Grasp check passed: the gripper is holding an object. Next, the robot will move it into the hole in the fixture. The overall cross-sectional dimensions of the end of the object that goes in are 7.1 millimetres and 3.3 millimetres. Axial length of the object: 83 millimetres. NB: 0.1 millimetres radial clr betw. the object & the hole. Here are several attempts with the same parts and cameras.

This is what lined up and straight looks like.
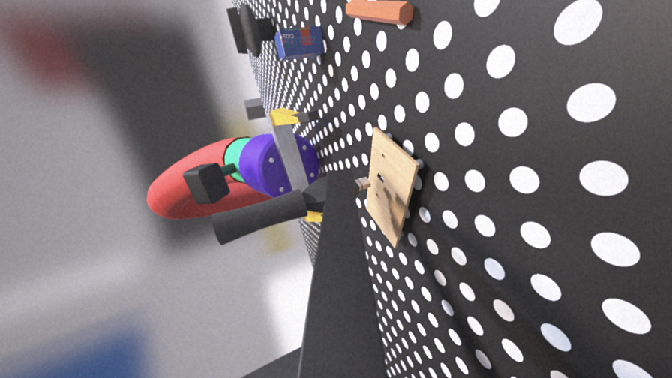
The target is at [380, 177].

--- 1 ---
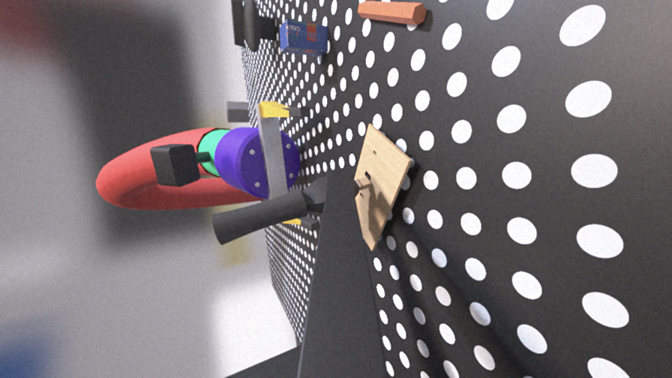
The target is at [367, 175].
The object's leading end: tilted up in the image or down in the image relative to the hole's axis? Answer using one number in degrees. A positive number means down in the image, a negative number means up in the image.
-9
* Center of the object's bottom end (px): [368, 181]
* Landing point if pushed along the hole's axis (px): [369, 181]

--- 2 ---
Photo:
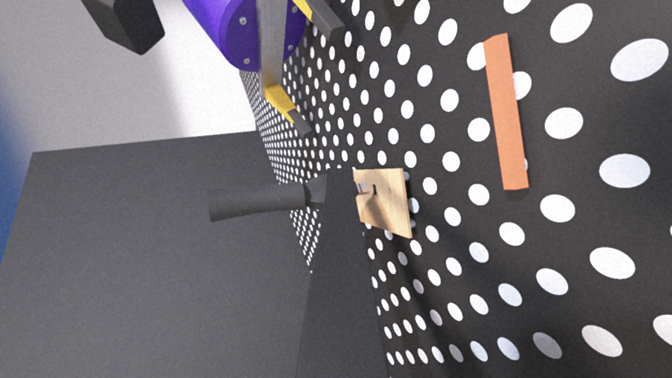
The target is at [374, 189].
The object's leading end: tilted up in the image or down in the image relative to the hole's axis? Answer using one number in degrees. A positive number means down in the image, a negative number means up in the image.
+7
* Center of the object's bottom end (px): [367, 187]
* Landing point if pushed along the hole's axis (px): [378, 185]

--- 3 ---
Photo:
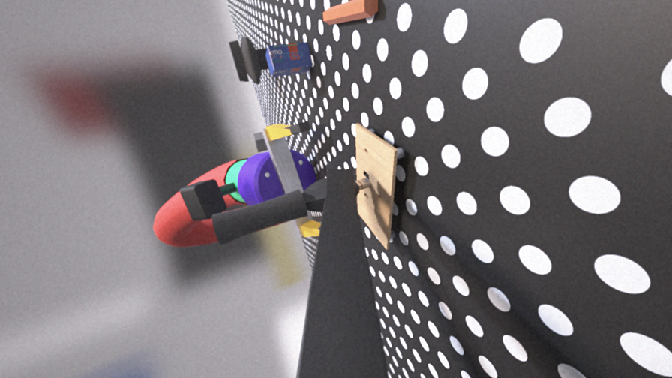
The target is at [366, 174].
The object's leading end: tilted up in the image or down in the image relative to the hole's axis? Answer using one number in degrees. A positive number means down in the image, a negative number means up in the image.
0
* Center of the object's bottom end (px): [368, 181]
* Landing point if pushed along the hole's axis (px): [368, 181]

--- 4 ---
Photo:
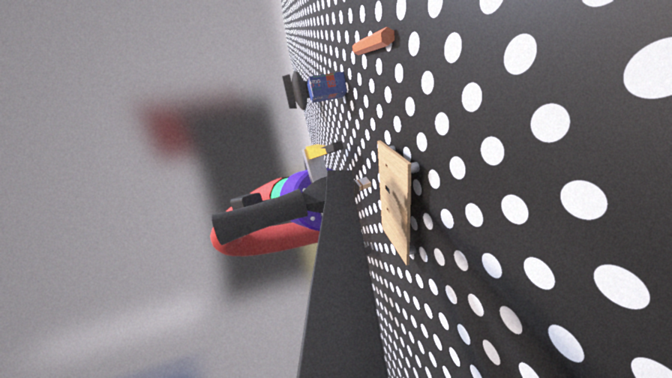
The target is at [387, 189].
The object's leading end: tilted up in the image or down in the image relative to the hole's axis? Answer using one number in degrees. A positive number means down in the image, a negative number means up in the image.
-4
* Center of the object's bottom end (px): [368, 181]
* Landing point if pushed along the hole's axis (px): [386, 177]

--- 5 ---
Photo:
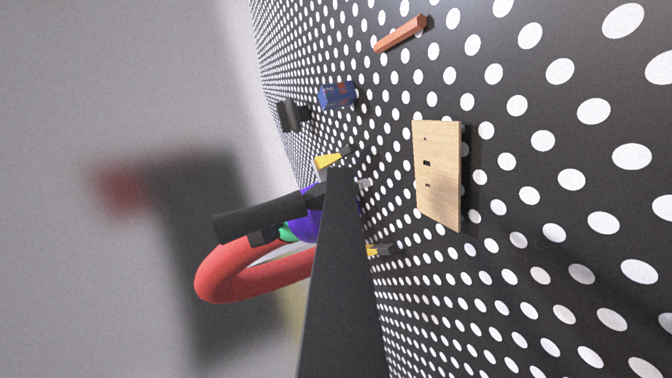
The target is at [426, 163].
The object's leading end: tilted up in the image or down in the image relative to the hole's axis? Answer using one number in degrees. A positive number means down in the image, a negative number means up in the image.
0
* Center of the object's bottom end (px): [368, 181]
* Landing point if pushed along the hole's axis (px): [426, 163]

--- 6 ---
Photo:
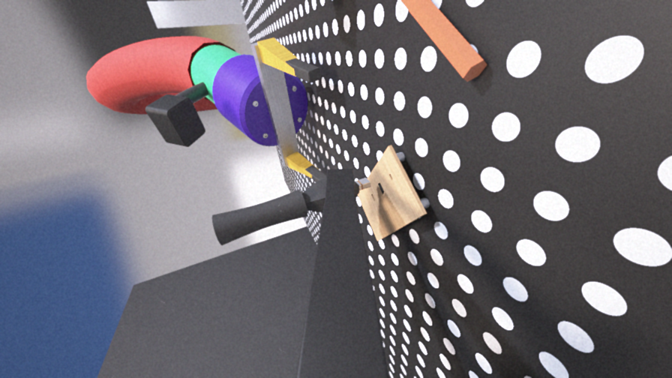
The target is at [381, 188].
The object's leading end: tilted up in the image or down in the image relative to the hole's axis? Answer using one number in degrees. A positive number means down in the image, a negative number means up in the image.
-1
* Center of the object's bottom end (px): [368, 181]
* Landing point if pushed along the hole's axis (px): [377, 179]

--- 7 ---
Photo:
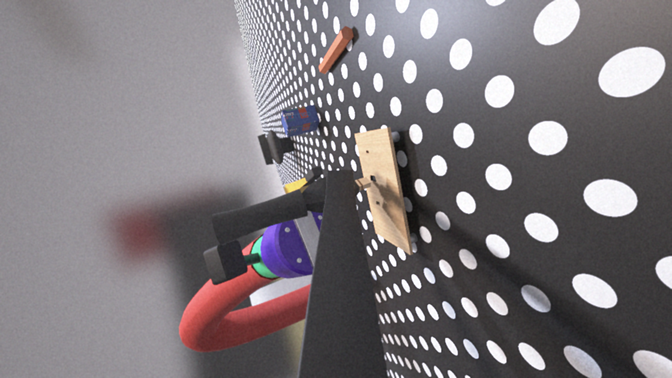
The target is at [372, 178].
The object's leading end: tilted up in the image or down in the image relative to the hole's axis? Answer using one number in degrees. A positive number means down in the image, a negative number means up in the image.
0
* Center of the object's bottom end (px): [368, 181]
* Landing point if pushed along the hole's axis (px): [372, 180]
